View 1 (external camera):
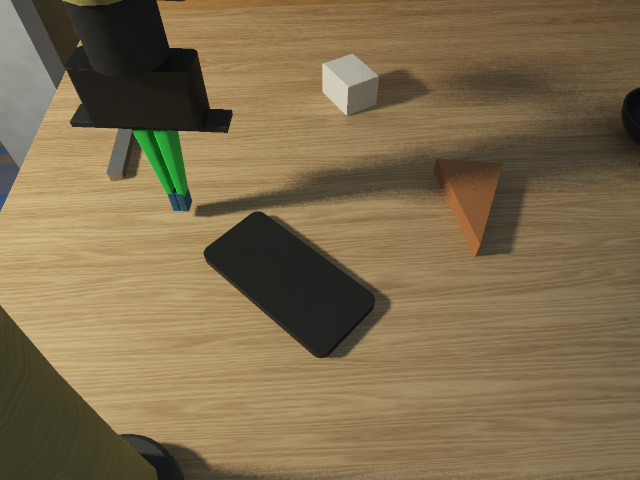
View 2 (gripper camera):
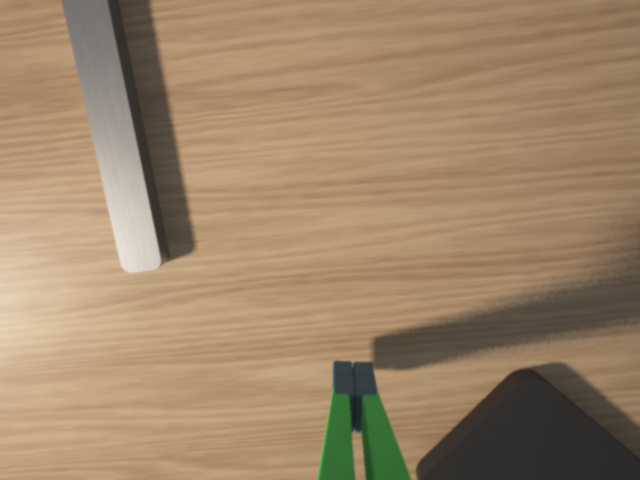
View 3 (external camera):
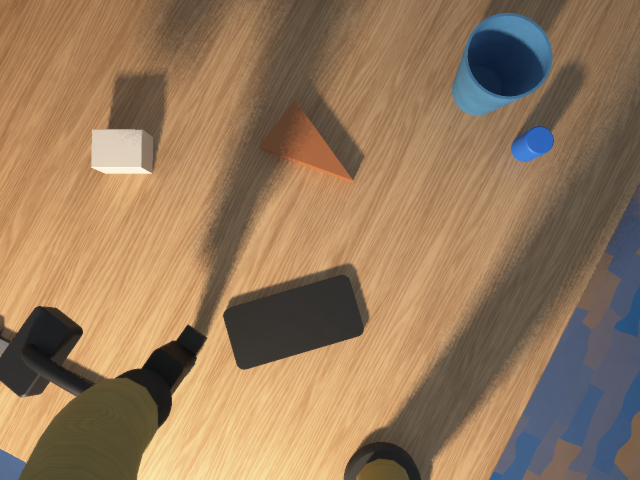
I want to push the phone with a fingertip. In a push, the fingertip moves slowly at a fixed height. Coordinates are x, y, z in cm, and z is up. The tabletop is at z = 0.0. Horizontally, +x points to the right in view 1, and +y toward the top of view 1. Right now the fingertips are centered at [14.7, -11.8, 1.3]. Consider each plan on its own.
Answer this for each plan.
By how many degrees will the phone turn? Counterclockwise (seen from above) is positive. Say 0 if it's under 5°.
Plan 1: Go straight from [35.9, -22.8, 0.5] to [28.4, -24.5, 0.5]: -20
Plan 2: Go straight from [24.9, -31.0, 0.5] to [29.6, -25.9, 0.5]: 15
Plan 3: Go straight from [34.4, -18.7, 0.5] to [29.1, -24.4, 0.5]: -29
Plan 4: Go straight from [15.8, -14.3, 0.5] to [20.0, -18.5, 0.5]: 9
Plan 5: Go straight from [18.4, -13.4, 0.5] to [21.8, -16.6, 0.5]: 0
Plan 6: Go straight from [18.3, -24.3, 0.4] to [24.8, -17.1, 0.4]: -35
